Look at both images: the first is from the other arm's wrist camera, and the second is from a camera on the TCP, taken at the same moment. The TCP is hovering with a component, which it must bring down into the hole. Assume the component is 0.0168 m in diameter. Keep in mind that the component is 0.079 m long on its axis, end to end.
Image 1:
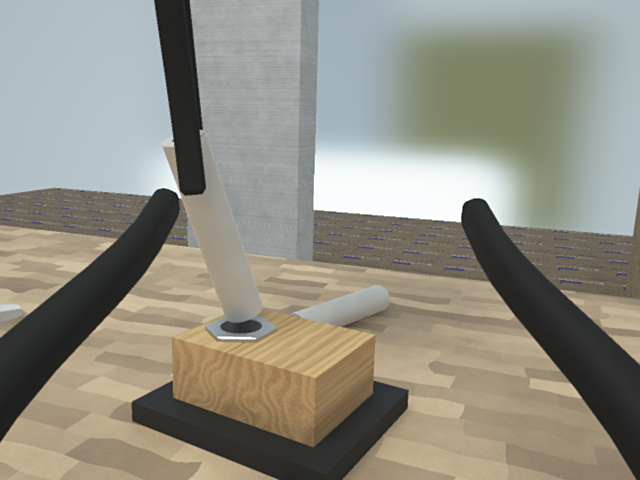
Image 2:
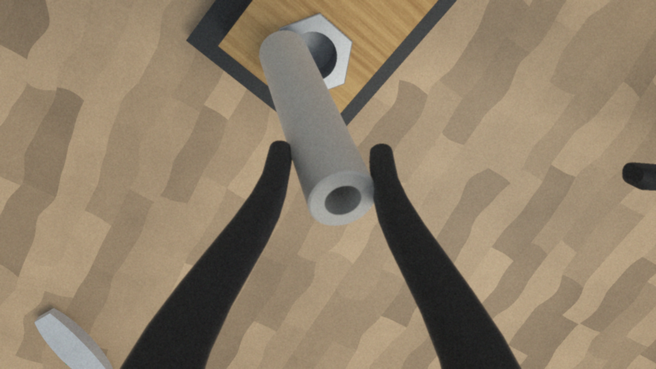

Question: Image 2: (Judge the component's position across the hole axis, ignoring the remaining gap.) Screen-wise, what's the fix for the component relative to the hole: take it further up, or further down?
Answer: Take it further down on the screen.
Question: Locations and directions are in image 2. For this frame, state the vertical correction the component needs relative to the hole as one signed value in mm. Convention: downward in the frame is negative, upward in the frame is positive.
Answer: -1.7 mm
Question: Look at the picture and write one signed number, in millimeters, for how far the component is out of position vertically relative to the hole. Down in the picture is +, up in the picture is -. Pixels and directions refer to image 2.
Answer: -1.7 mm
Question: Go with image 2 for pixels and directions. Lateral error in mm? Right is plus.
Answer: -10.1 mm
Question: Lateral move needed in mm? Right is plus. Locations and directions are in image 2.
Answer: 10.1 mm
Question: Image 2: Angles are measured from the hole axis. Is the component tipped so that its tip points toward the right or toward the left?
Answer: Its tip points toward the left.
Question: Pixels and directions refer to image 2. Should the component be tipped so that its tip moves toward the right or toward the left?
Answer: Its tip should move toward the right.
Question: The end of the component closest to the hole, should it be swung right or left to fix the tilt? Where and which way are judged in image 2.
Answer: It should be swung right.
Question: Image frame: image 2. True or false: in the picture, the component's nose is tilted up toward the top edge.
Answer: True
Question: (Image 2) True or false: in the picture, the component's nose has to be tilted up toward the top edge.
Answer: False
